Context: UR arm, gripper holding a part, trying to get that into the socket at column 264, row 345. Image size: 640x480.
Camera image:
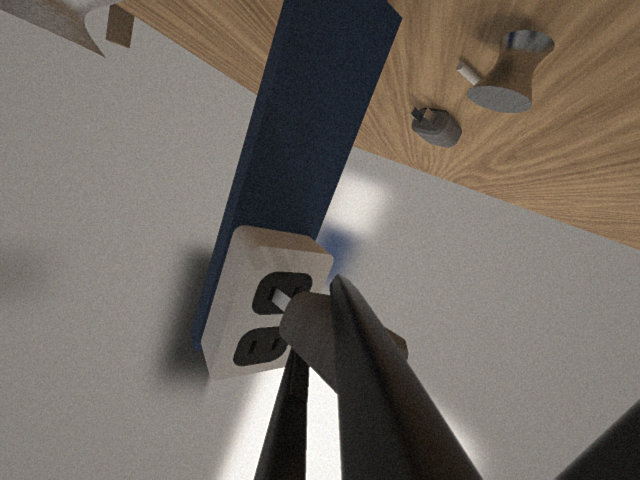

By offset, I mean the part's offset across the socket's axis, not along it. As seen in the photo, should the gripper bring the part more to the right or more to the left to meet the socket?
It should bring it more to the left.

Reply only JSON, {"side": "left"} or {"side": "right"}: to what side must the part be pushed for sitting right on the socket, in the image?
{"side": "left"}

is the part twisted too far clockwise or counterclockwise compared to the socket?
clockwise

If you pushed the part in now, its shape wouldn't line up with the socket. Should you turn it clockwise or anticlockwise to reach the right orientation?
Turn it anticlockwise.

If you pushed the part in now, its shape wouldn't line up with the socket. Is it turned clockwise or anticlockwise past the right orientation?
It's turned clockwise past it.

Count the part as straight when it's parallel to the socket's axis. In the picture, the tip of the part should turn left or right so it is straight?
right

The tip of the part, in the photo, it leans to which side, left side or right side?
left

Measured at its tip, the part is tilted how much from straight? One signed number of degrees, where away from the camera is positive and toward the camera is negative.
+5.2°

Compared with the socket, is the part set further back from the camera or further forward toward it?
Further forward

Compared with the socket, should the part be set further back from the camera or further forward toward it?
Further back

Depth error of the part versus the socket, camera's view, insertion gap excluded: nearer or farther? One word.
nearer
